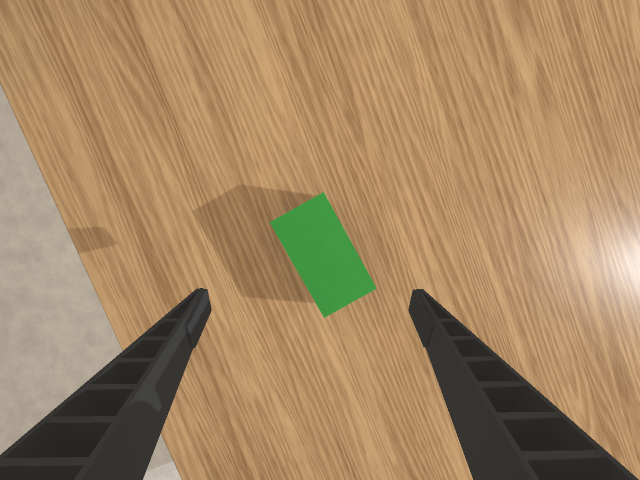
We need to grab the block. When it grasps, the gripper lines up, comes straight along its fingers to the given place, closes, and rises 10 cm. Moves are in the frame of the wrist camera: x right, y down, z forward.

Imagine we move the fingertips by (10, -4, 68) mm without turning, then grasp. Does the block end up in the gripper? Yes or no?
No
